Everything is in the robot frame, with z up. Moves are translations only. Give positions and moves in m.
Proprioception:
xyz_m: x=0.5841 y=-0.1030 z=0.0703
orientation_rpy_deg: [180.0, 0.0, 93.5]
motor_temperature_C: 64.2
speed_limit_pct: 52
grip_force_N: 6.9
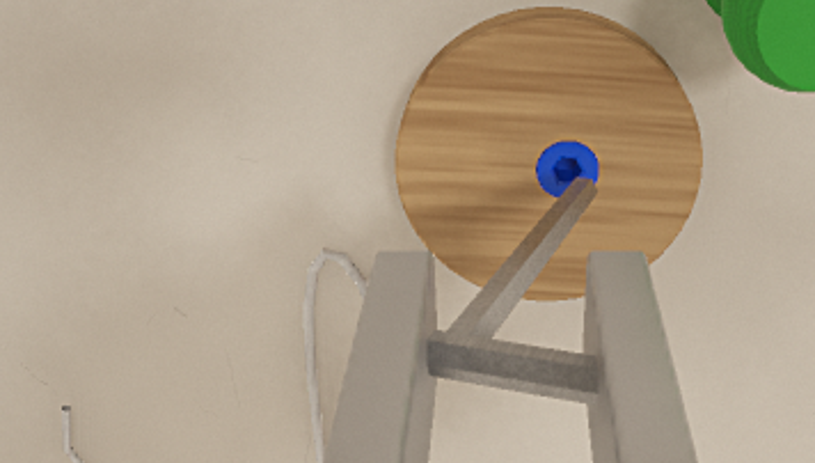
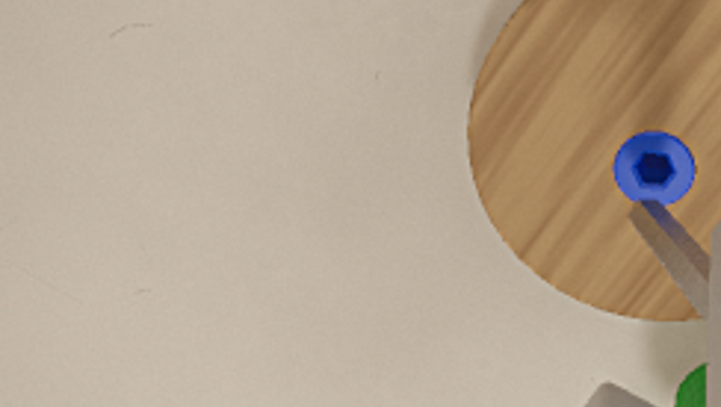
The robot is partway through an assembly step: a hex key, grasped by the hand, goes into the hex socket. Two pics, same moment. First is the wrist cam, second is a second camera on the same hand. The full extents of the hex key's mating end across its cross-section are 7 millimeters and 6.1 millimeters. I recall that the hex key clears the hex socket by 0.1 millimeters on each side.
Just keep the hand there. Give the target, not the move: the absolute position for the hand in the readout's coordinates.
x=0.5841 y=-0.1030 z=0.0703
